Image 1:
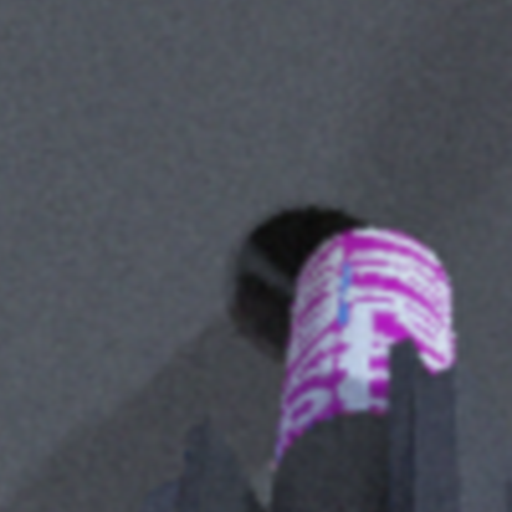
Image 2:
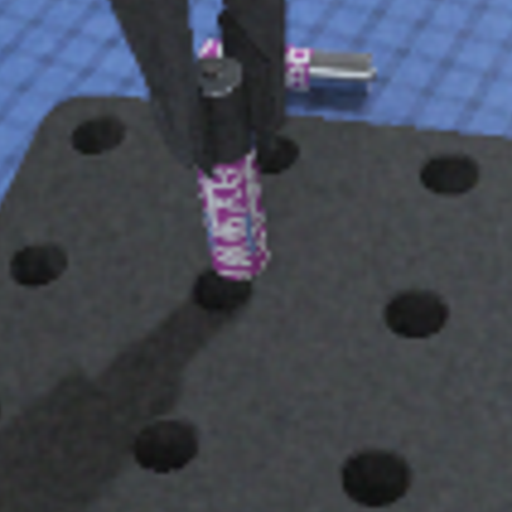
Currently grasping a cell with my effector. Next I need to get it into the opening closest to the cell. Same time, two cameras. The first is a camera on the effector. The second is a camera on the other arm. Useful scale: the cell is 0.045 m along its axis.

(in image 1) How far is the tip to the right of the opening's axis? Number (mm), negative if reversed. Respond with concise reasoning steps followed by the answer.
Tip at (373, 299), opening at (313, 286)
Gap along the axis ≈ 5.3 mm
Pushed straight in, it lands at (375, 270)
Its miss has a component of 60.0 px to the right
Scale that way ≈ 14.19 px/mm
Offset = 60.0 / 14.19 = 4.2 mm
Final answer: 4.2
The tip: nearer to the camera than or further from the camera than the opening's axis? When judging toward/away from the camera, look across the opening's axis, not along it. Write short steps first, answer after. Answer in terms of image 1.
Image 1: tip at (373, 299), opening at (313, 286)
Image 2: tip at (240, 260), opening at (220, 286)
Let g be the gap along the axis, d the offset away from image 1's camera, and s the offset to the right in image 1
s ≈ 4.2 mm
In image 1 it looks 0.4 mm out along the axis: 0.38 g + 0.93 d - 0.03 s = 0.4
In image 2 it looks 4.4 mm out along the axis: 0.68 g - 0.73 d - 0.1 s = 4.4
Solving: g = 5.3 mm, d = -1.6 mm
Final answer: nearer
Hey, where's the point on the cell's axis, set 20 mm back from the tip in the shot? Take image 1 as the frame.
(367, 426)
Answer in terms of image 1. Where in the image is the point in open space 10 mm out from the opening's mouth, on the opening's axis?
(307, 342)
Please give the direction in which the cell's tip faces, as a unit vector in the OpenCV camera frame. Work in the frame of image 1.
[0.02, -0.45, 0.89]
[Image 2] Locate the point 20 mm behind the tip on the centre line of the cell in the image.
(229, 182)
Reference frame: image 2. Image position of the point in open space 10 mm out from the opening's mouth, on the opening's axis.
(214, 250)
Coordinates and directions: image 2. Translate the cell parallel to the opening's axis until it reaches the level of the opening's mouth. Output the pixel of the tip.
(242, 279)
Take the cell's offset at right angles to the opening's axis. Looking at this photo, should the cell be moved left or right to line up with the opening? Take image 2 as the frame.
It should be moved left.
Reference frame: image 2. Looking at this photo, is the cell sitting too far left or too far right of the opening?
It's sitting too far right.
